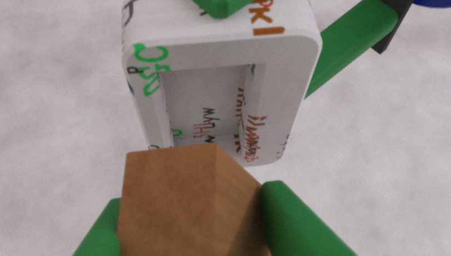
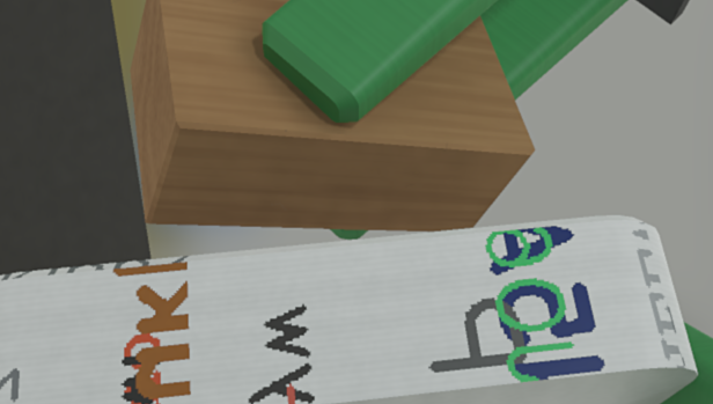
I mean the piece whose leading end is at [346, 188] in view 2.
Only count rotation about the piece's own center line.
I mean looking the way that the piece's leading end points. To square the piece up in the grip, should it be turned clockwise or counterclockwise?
clockwise
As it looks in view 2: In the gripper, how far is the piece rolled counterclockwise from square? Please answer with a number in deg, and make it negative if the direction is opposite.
-22.6
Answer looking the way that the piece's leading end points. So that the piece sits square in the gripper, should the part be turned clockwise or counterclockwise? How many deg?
clockwise, 22.6 degrees
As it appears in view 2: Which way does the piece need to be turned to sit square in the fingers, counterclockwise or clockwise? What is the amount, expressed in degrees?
counterclockwise, 22.6 degrees
